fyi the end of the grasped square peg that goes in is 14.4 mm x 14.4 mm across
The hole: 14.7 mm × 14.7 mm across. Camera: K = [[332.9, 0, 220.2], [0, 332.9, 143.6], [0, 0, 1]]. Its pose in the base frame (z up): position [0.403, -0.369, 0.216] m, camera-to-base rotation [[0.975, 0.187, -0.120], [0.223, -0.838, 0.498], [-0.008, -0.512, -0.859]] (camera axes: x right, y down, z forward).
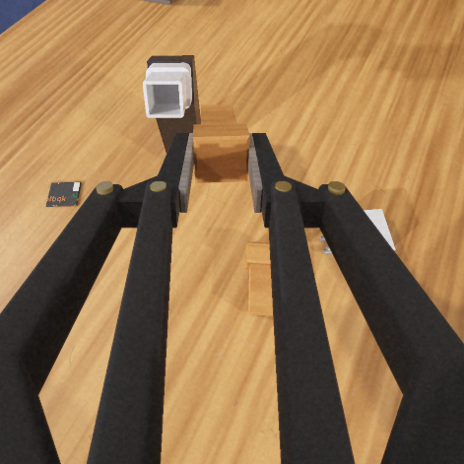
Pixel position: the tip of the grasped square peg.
[216, 119]
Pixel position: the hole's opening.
[163, 99]
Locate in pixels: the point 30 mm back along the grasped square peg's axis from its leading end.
[220, 152]
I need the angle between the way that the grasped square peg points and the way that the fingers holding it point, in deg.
4°
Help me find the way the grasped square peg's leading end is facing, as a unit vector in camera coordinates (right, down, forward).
[-0.06, -0.49, 0.87]
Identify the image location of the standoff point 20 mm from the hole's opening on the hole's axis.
[156, 116]
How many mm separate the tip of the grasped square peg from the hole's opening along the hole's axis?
2 mm
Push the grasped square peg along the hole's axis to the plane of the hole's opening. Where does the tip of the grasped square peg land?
[216, 117]
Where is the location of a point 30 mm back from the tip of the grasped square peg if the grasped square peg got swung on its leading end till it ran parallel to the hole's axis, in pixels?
[215, 149]
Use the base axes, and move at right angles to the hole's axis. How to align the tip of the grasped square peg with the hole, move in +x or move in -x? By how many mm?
-x, 25 mm
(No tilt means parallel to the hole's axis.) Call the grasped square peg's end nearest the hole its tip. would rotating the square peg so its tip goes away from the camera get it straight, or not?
yes
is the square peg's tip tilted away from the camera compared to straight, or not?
no
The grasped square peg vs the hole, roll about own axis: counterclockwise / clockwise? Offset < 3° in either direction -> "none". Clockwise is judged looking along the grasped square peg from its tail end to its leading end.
none
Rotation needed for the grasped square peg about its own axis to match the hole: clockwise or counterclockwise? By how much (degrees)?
counterclockwise, 1°
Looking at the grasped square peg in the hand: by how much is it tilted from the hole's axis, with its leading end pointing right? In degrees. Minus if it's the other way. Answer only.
-4
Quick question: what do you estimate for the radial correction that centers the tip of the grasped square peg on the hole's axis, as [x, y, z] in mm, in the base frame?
[-24.7, -0.9, 7.4]
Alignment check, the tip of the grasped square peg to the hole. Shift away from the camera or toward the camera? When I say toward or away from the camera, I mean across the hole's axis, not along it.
toward
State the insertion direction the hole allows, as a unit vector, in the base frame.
[-0.19, 0.82, -0.54]
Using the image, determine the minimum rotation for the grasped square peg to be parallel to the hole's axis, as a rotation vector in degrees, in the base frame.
[-2, -2, -3]
